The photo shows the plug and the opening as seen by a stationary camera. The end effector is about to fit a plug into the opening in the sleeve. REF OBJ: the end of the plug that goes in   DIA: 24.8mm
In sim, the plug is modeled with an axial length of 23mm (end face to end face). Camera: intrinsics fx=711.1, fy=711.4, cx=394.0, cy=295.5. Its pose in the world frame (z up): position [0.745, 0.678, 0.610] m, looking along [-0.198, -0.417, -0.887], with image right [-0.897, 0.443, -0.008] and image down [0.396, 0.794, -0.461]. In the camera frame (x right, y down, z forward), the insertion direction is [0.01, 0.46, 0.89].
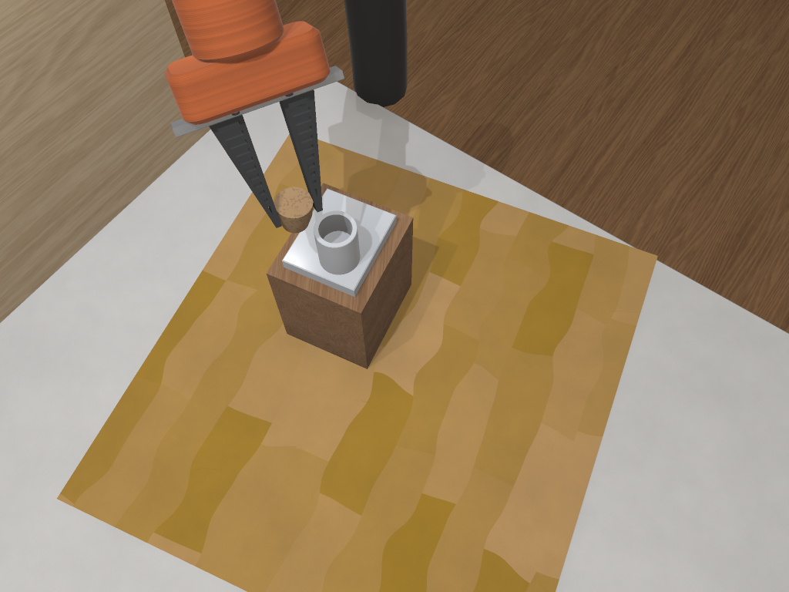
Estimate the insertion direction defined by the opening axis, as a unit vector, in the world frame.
[0.00, 0.00, -1.00]
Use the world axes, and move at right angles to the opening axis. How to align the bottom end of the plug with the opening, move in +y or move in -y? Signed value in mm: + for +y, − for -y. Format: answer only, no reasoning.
3.7
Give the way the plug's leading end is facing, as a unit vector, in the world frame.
[0.09, 0.00, -1.00]
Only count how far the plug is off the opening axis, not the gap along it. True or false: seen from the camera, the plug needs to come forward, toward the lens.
False
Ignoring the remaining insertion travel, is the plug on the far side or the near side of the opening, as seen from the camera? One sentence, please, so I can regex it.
It is on the near side.
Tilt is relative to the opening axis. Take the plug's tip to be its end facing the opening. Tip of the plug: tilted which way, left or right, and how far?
4.8° to the left
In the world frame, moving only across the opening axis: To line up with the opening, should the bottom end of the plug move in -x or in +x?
-x
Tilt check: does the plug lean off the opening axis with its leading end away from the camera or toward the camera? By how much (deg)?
toward, 1.1 degrees
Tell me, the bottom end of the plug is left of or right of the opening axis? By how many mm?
left, 27.3 mm
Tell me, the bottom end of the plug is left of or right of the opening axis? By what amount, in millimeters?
left, 27.3 mm
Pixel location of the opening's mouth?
(335, 228)
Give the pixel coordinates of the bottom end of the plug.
(295, 221)
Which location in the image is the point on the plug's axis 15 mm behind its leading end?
(294, 209)
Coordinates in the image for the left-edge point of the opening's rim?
(318, 231)
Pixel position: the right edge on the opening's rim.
(352, 225)
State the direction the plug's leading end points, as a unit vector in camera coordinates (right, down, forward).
[-0.07, 0.49, 0.87]
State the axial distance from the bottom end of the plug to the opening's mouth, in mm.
22.5 mm
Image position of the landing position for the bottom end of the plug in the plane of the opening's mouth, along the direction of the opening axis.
(299, 239)
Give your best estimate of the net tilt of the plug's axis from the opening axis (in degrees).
4.9 degrees
